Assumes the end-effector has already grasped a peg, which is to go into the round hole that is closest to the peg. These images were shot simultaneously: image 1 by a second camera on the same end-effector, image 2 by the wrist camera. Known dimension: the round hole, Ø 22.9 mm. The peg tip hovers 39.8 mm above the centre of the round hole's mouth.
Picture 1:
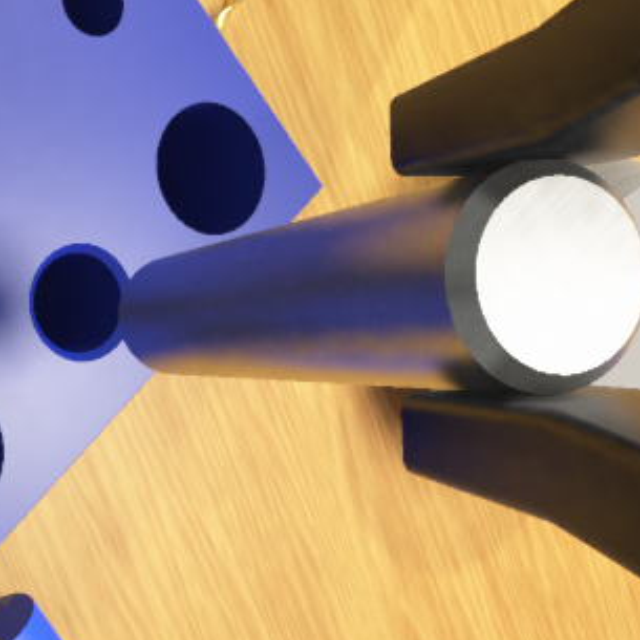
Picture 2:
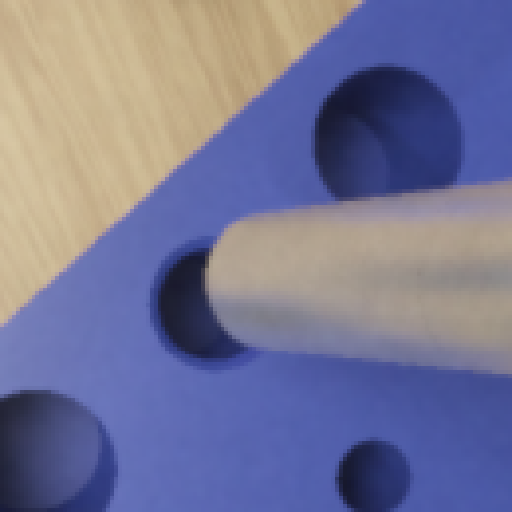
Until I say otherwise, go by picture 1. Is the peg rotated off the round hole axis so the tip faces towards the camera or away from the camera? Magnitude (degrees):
Away, 14°
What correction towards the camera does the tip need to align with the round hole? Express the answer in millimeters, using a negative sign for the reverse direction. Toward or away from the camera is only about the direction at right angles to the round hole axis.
-2.1
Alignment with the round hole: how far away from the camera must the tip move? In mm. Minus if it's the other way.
2.1
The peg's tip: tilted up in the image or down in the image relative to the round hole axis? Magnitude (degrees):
Down, 2°
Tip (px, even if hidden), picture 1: (171, 315)
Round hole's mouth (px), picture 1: (82, 302)
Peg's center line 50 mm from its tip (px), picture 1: (281, 304)
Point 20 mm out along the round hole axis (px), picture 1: (127, 300)
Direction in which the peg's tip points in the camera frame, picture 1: [-0.26, 0.00, 0.97]
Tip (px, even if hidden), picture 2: (264, 280)
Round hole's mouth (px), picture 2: (216, 304)
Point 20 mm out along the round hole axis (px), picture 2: (233, 303)
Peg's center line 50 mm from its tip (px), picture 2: (427, 278)
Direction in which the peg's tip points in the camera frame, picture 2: [-0.43, -0.05, 0.90]
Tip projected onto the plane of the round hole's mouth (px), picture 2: (225, 285)
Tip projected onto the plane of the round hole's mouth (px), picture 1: (75, 318)
